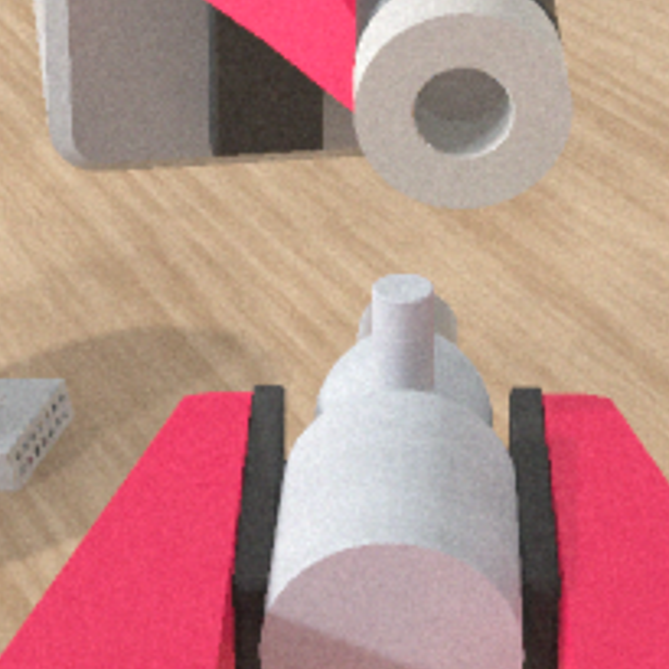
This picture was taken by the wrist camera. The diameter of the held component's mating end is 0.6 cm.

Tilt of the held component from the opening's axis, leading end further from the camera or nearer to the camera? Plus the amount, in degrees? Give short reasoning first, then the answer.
If it were straight, the held component would be seen about 32° from end-on
It's seen about 28° from end-on
Its rear end leans 32 - 28 = 4° nearer to the camera, so its leading end points further from the camera
Answer: 4 deg further

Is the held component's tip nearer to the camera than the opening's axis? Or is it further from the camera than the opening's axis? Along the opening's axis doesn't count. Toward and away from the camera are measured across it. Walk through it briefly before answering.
Leading end at (409, 326), opening at (463, 113)
Gap along the axis ≈ 12.0 mm
Pushed straight in, it lands at (406, 225)
Its miss has a component of 109.5 px further from the camera
Scale that way ≈ 13.91 px/mm
Offset = 109.5 / 13.91 = 7.9 mm
Answer: further

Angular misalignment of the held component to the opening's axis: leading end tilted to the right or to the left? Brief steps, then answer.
Leading end at (409, 326)
30 mm back along its center line: (392, 632)
If it were straight, that would be at (417, 667)
The difference has a component of 22.3 px to the left
At about 21.31 px/mm, that's 22.3 / 21.31 = 1.0 mm
Its rear end leans asin(1.0 / 30) = 2° that way, so its leading end points to the right
Answer: right
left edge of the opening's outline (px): (414, 115)
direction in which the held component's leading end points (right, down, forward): [0.02, -0.37, 0.93]
